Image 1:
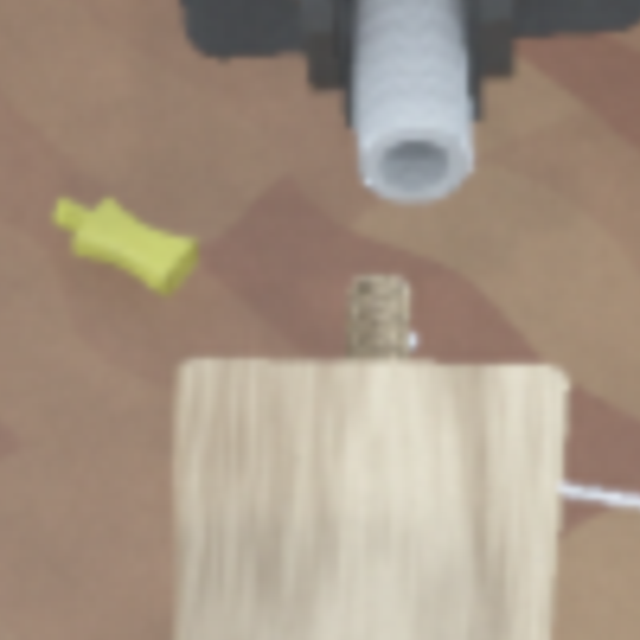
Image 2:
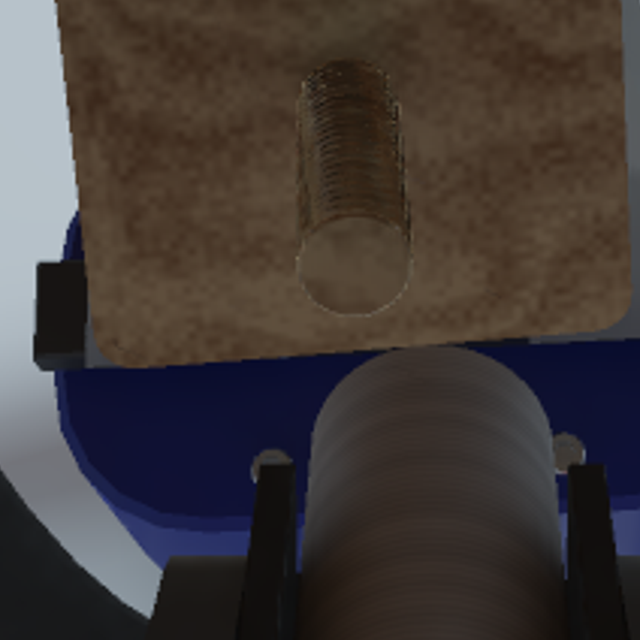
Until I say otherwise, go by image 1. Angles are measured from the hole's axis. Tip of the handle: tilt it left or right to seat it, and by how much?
Left by 3°
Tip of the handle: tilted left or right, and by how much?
Right by 3°
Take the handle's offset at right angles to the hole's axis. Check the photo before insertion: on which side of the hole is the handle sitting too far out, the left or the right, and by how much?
The left, 4 mm
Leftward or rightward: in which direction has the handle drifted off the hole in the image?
Leftward
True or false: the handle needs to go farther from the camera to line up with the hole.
False
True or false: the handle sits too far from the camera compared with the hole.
True
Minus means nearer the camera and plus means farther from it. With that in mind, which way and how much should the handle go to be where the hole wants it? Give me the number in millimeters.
-2 mm
